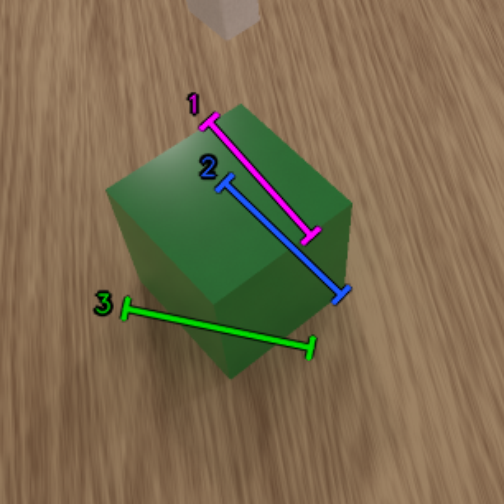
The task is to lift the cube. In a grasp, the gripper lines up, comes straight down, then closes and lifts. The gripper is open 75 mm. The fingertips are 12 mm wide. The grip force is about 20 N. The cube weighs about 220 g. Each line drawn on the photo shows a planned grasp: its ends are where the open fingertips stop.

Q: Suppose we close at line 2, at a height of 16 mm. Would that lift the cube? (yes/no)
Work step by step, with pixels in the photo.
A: Open fingertips: [224, 182] and [341, 294]
Way in: clear.
The fingers overlap it by 46 mm from their tips.
Width at the pads: 62 mm
Once gripped, the pads press on it head-on.
Weight: about 220 g
Center of mass: [235, 245], 23 mm horizontally from the middle of where it's gripped
The pads can hold that.
Answer: yes
